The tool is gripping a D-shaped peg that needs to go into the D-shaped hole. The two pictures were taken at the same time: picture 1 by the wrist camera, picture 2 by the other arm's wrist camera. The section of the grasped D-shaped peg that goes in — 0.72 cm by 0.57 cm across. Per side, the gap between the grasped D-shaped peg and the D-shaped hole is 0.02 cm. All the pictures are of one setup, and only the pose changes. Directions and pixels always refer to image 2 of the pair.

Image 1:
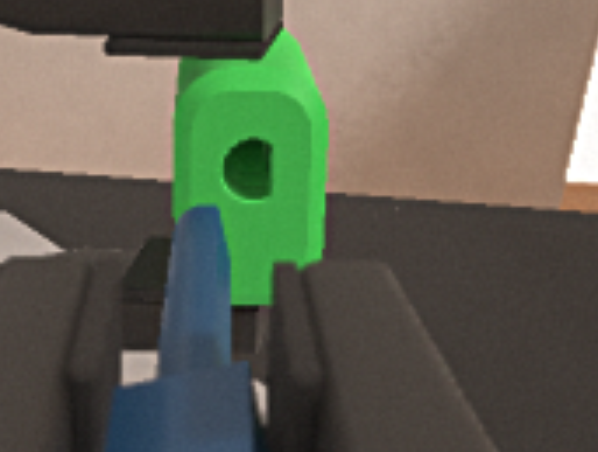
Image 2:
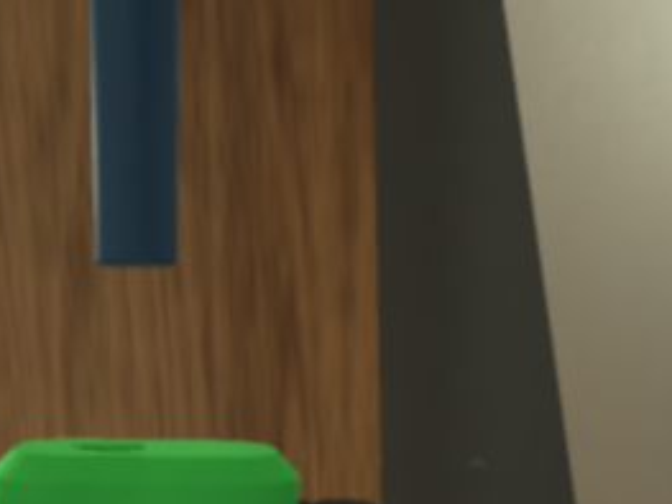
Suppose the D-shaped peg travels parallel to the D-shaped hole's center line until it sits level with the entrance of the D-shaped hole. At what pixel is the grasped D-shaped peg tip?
(135, 453)

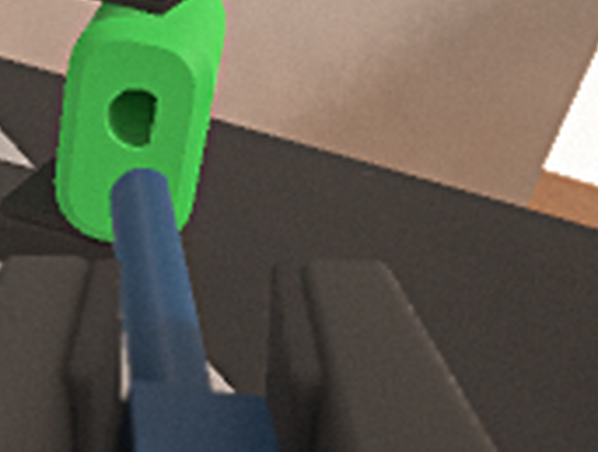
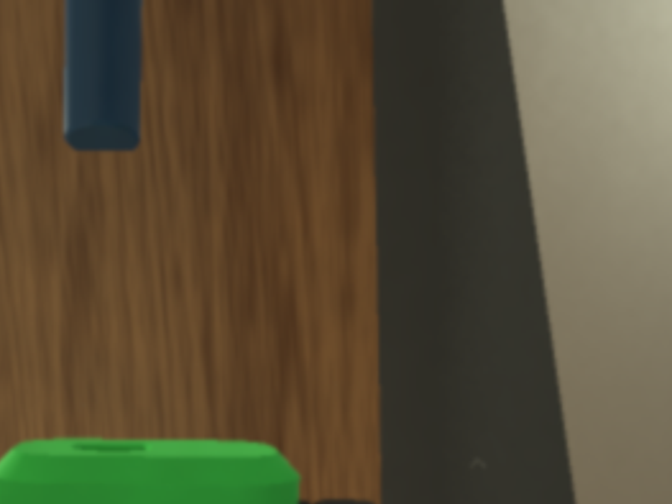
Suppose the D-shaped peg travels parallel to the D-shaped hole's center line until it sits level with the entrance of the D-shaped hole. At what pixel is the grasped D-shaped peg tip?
(104, 442)

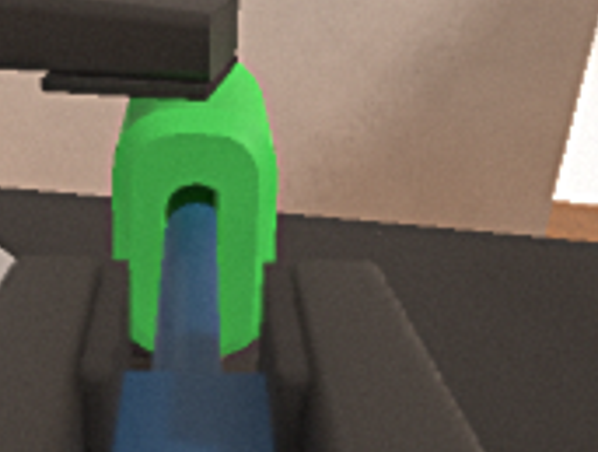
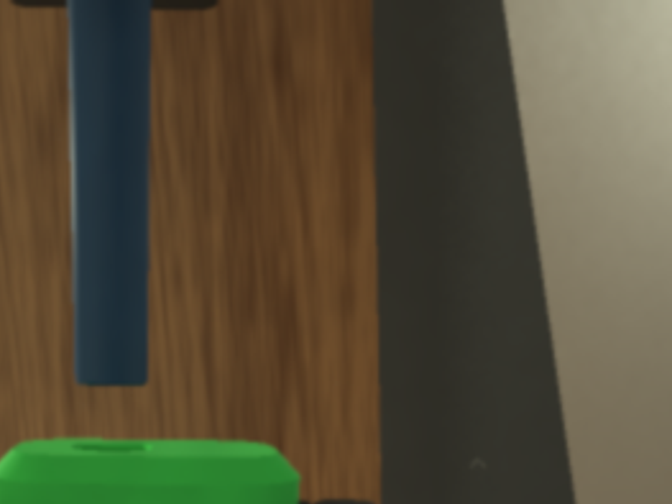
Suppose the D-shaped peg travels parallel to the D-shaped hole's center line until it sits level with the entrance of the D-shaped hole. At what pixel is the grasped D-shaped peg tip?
(111, 446)

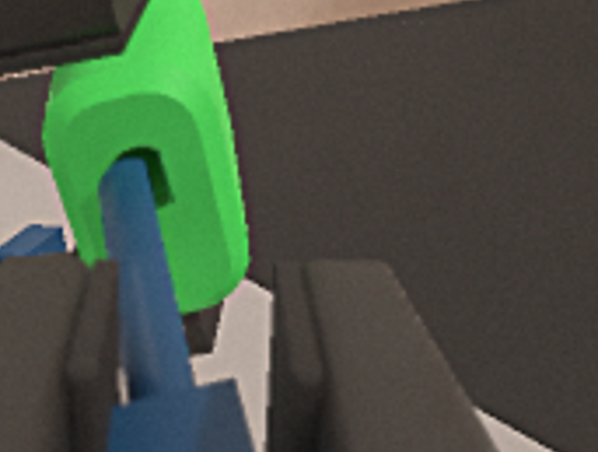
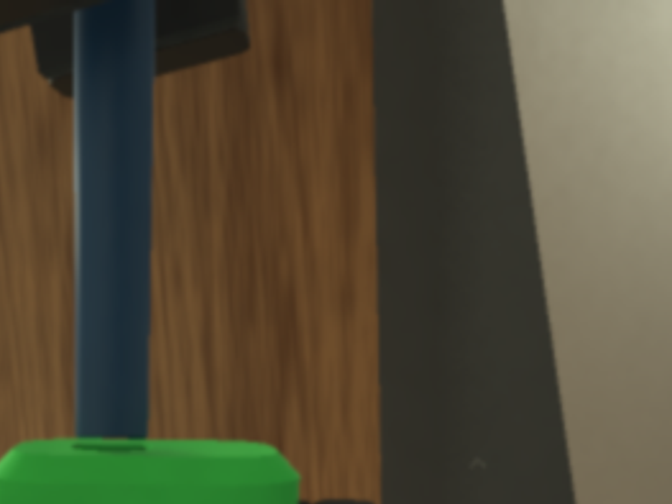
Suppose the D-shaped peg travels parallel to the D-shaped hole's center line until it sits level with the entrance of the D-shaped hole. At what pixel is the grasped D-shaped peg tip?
(112, 448)

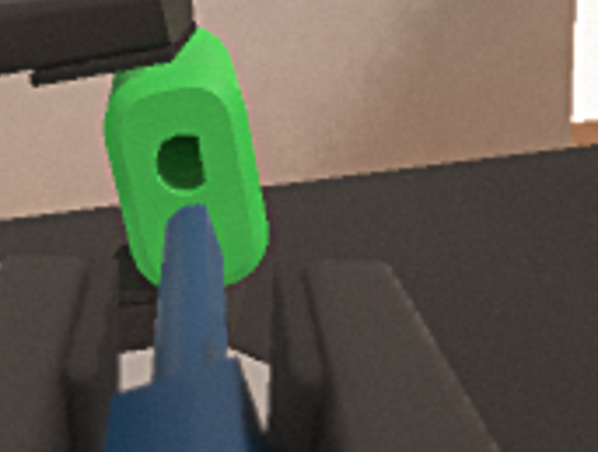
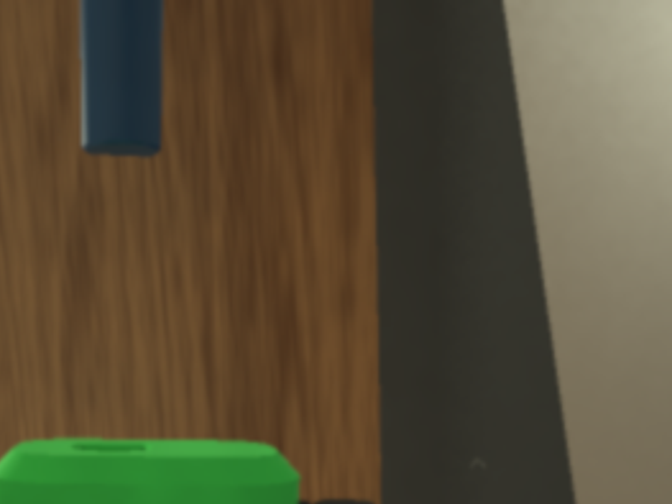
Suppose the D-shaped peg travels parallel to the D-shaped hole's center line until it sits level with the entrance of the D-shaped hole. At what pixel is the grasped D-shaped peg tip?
(121, 445)

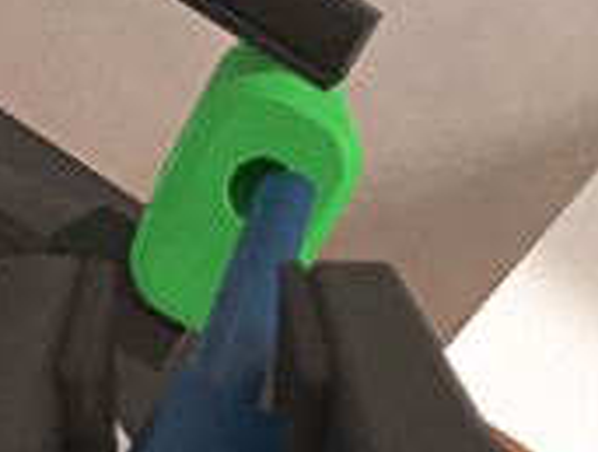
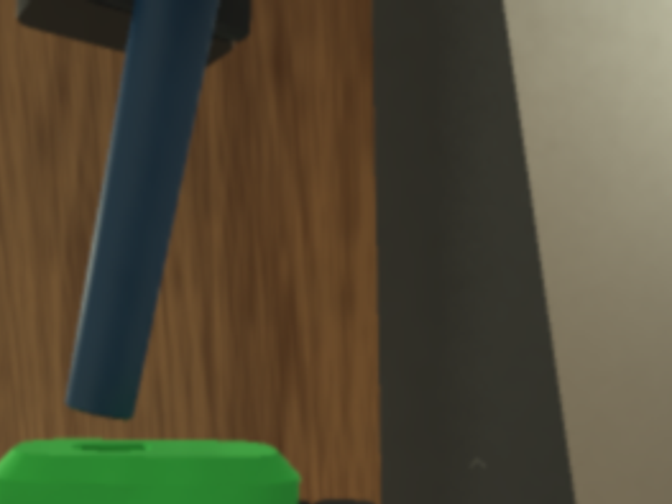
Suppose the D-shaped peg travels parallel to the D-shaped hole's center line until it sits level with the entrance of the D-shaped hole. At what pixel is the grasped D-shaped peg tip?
(99, 443)
